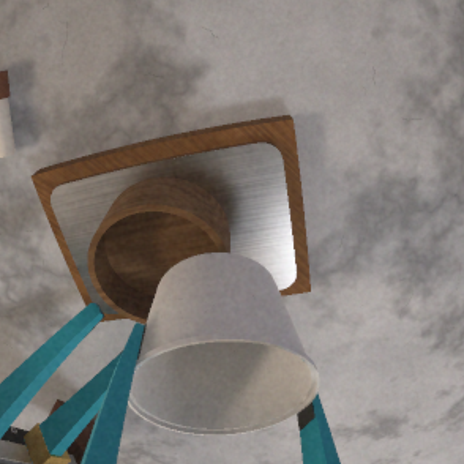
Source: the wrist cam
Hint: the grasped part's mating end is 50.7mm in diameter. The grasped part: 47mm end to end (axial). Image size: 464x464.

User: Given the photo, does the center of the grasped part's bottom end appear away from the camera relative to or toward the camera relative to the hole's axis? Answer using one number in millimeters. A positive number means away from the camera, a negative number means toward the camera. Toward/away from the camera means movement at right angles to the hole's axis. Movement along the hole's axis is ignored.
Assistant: 4.3

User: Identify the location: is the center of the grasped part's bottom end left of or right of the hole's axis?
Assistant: Right

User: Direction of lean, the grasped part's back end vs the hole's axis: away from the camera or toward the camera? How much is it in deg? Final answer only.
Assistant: 10° away
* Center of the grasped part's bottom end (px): (217, 298)
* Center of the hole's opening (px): (157, 271)
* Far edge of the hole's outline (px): (153, 321)
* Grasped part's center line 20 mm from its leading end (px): (219, 336)
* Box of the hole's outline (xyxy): [94, 211, 223, 321]
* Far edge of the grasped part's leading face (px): (208, 334)
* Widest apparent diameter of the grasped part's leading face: 120 px
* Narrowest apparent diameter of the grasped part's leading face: 82 px
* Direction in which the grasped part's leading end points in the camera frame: [-0.05, -0.71, 0.71]
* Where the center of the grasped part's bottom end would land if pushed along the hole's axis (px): (217, 288)
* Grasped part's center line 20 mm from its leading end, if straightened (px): (216, 329)
